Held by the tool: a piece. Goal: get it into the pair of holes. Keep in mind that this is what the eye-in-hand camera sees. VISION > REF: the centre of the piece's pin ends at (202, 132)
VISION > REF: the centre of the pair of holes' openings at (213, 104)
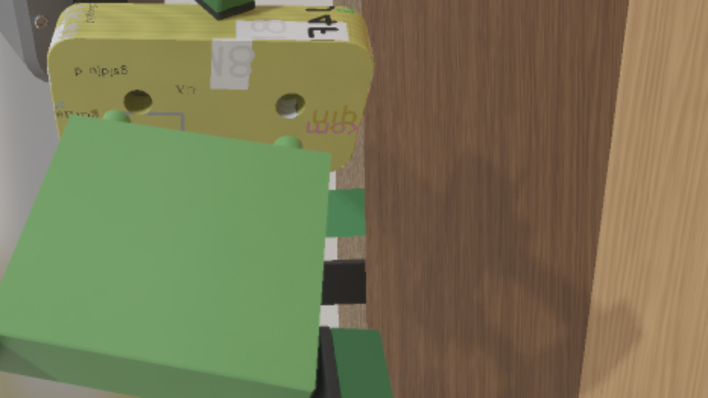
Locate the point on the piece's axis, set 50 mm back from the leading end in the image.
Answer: (161, 306)

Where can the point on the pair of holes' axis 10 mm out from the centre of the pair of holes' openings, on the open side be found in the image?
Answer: (212, 128)

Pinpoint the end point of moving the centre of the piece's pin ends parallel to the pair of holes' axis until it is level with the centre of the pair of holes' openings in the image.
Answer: (205, 72)

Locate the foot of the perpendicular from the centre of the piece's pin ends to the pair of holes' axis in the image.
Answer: (211, 164)

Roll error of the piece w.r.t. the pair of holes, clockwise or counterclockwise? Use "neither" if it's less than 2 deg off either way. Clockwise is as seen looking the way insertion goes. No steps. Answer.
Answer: Clockwise

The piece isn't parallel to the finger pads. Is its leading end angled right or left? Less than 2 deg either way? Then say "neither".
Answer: Right

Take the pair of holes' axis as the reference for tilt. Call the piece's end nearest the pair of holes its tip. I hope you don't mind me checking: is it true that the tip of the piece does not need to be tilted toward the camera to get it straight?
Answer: Yes

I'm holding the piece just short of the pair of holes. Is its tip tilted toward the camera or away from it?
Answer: Toward the camera.

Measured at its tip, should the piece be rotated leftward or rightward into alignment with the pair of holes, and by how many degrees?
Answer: Leftward, 7°

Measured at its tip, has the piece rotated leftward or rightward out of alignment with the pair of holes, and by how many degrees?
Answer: Rightward, 7°

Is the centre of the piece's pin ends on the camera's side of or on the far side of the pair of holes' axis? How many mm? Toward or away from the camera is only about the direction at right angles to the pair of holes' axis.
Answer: Camera's side, 9 mm

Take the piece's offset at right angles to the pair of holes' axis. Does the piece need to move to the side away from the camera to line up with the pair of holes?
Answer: Yes

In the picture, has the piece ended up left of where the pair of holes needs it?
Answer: Yes

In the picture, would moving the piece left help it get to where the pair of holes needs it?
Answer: No
